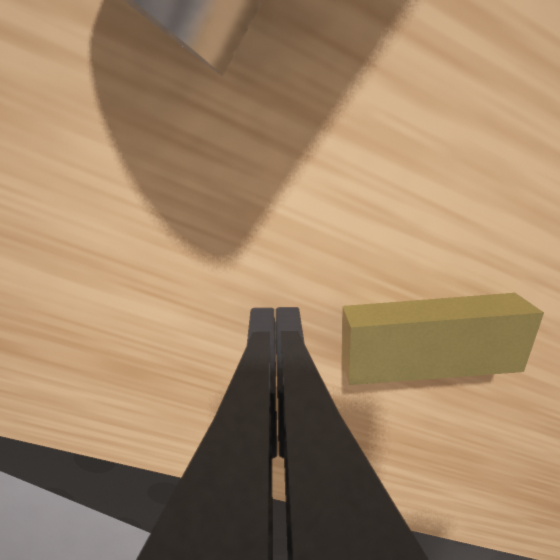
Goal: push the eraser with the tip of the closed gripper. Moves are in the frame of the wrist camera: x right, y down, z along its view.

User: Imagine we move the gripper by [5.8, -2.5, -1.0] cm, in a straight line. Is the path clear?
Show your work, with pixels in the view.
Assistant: Path of the gripper's tip: [275, 336] to [499, 247]
Height above the table: 0.7 cm to 0.7 cm
After 1.5 cm, a finger hits the eraser at [351, 327].
Answer: No.
